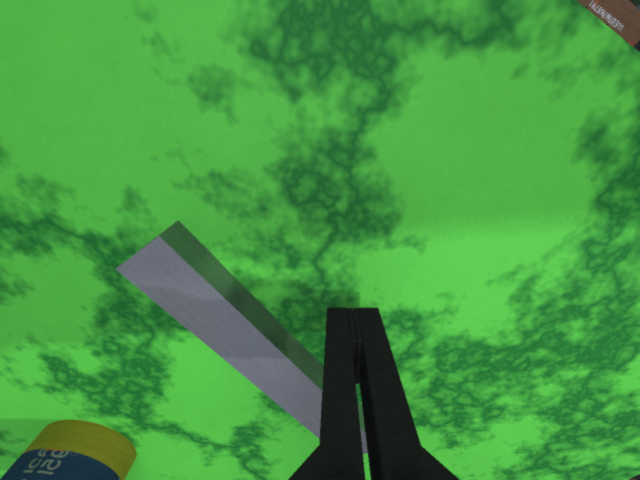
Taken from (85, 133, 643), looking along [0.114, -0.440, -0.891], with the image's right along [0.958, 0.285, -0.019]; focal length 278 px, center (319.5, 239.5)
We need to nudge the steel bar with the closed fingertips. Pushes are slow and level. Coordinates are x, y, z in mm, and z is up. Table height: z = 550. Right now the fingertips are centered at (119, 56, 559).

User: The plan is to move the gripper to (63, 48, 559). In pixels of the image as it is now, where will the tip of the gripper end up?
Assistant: (208, 312)

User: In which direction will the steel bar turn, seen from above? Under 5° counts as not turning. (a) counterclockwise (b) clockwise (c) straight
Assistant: a

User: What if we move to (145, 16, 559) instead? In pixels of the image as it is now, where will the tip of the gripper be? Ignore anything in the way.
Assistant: (373, 400)

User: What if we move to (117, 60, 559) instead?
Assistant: (349, 321)

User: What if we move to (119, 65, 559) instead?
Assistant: (359, 312)

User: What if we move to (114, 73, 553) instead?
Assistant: (351, 284)

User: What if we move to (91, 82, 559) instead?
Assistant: (298, 259)
